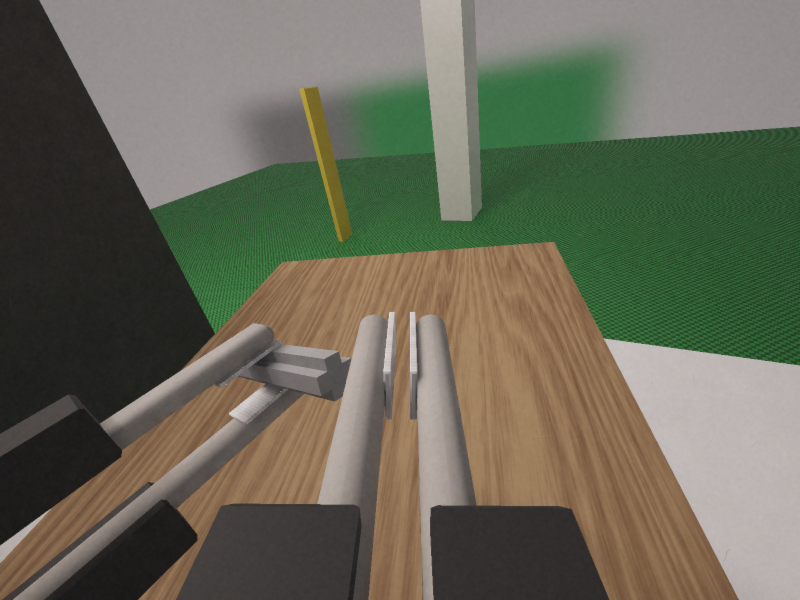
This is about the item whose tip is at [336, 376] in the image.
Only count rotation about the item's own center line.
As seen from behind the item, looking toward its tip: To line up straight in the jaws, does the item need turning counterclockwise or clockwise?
Clockwise
